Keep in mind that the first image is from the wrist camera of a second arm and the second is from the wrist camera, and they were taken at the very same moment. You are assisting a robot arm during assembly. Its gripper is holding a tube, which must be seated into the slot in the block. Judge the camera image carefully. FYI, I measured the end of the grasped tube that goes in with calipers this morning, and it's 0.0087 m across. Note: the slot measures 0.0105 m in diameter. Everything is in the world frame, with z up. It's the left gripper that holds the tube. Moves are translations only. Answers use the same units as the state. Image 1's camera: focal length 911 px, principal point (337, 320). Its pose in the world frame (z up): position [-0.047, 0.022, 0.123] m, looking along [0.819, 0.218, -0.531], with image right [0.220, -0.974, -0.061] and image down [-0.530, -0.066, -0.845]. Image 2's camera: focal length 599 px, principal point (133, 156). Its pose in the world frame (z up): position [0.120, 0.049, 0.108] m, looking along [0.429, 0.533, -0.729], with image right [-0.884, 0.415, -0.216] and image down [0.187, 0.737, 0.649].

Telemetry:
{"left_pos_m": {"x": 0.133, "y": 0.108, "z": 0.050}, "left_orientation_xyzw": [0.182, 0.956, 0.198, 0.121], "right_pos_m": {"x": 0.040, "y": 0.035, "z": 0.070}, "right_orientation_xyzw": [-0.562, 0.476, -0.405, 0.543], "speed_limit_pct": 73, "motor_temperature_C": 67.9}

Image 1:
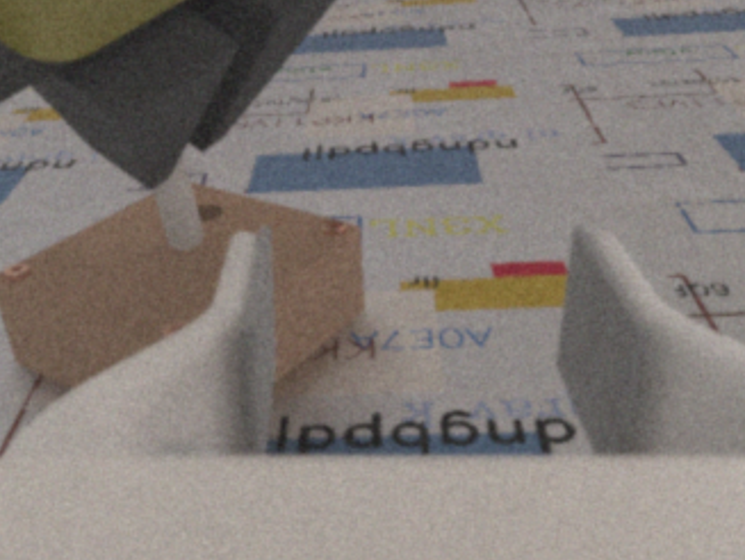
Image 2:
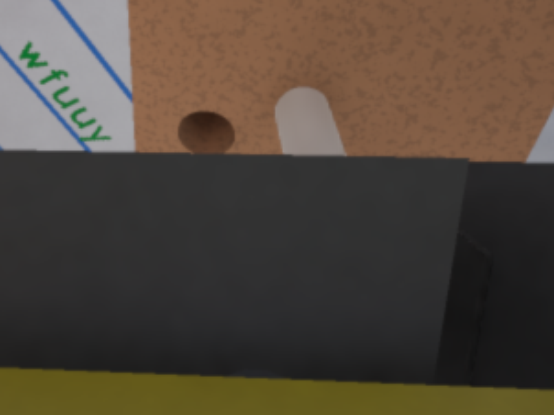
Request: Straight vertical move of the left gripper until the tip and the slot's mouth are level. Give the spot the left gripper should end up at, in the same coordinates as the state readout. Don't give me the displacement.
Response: {"x": 0.133, "y": 0.108, "z": 0.049}

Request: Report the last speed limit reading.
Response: 73%
